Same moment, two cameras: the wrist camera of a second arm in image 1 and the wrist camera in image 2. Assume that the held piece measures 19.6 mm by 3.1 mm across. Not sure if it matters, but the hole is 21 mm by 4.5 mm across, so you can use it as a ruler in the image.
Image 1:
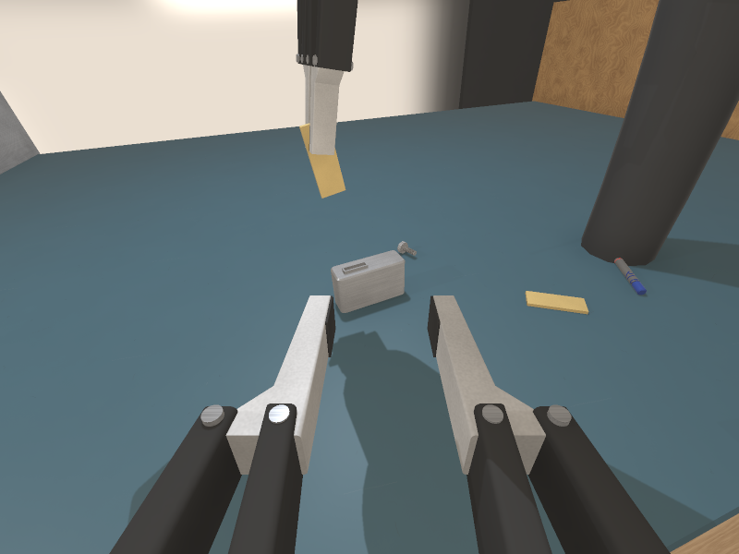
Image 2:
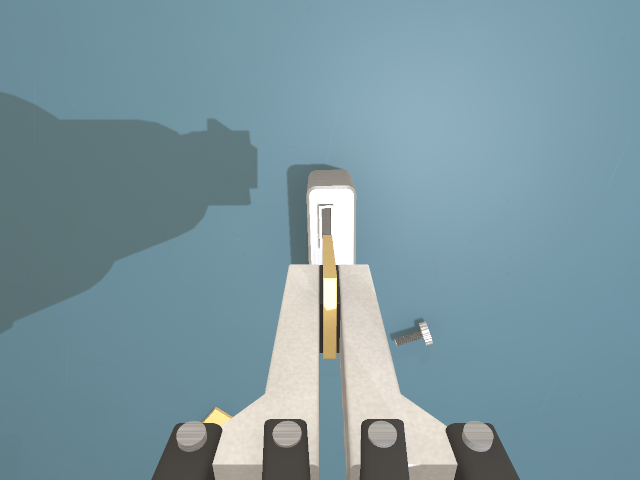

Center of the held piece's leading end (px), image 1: [333, 193]
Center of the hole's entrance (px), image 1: [354, 266]
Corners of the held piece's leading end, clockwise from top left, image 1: [321, 197], [344, 188], [345, 190], [322, 198]
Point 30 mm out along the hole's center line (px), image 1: [352, 237]
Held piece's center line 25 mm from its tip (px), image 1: [324, 162]
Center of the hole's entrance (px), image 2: [326, 228]
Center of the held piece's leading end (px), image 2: [327, 263]
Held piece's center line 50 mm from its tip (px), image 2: [329, 316]
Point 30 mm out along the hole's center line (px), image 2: [327, 250]
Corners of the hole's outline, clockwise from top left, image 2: [321, 208], [330, 208], [331, 248], [322, 248]
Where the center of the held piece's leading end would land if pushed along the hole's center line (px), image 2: [325, 205]
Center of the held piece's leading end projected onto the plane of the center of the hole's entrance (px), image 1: [342, 270]
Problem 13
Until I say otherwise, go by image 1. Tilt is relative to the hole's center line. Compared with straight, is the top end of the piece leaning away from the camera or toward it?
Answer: Toward
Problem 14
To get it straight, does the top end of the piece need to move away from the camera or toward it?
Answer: Away
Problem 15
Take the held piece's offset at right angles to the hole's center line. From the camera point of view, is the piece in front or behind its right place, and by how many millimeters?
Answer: In front, 4.1 mm
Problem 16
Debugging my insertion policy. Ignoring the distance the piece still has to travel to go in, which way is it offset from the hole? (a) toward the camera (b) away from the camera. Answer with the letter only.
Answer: a
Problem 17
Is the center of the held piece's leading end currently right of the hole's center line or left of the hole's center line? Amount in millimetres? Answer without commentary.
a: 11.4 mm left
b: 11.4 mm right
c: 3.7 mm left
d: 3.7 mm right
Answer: a
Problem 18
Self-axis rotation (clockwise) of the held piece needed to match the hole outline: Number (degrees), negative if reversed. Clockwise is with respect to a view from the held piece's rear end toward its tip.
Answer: -1
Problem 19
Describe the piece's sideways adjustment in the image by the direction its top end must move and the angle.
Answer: Right, 8°
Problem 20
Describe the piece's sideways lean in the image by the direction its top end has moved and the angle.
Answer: Left, 8°
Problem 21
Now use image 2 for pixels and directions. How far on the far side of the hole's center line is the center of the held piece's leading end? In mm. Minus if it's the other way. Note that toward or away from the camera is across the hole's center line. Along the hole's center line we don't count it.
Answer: -12.1
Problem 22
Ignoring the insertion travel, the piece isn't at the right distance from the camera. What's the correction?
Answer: Move it farther from the camera.
